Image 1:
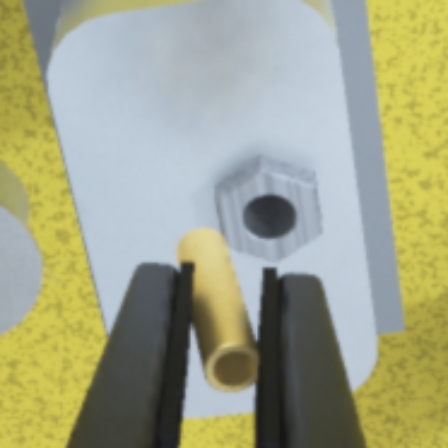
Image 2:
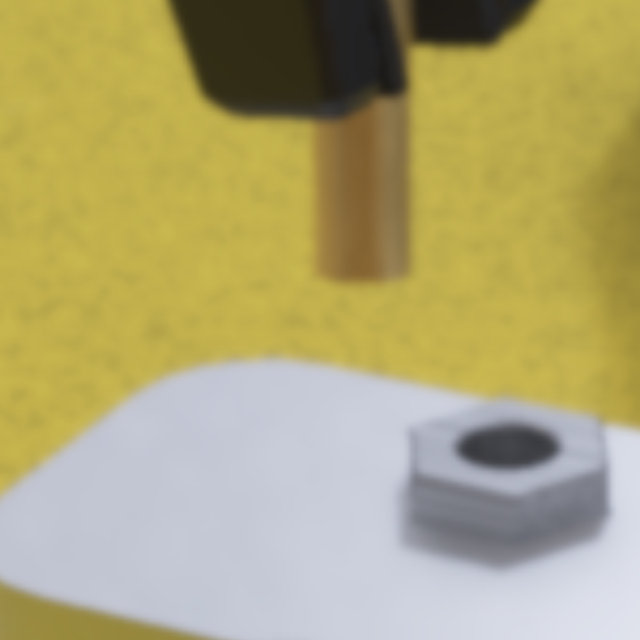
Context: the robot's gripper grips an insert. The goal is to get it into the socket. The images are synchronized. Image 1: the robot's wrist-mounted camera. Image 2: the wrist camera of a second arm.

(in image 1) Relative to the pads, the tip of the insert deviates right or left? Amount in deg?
10 degrees left

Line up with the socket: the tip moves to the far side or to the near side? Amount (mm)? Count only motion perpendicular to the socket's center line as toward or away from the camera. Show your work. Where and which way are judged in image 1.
Image 1: tip at x=201, y=250, socket at x=269, y=218
Image 2: tip at x=363, y=271, socket at x=508, y=445
Let g be the gap along the axis, d the offset away from image 1's camera, and s the offset to the right in image 1
s ≈ -8.5 mm
In image 1 it looks 3.5 mm out along the axis: 0.55 g + 0.83 d + 0.03 s = 3.5
In image 2 it looks 11.4 mm out along the axis: 0.89 g - 0.26 d + 0.37 s = 11.4
Solving: g = 14.8 mm, d = -5.3 mm
Final answer: 5.3 mm to the far side

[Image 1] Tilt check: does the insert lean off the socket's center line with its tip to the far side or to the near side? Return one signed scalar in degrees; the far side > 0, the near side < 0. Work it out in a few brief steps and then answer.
If it were straight, the insert would be seen about 35° from end-on
It's seen about 31° from end-on
Its back end leans 35 - 31 = 4° to the near side, so its tip points to the far side
Final answer: +4

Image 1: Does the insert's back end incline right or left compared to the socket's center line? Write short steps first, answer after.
Tip at x=201, y=250
20 mm back along its center line: x=226, y=341
If it were straight, that would be at x=200, y=354
The difference has a component of 26.2 px right
At about 9.14 px/mm, that's 26.2 / 9.14 = 2.9 mm
Its back end leans asin(2.9 / 20) = 8° that way, so its tip points left
Final answer: right

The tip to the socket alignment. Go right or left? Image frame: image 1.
right

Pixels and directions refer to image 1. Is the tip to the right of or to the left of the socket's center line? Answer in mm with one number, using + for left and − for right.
+8.5
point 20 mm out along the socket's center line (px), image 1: x=274, y=310
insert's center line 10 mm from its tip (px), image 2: x=362, y=120
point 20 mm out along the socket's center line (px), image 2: x=503, y=171
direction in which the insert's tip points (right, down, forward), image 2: [-0.01, 0.96, 0.28]
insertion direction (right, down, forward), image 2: [0.00, 0.90, 0.43]
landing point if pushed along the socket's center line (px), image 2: x=370, y=475
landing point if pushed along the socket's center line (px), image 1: x=202, y=185

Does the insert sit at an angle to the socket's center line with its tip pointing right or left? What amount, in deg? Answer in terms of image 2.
1 degree left
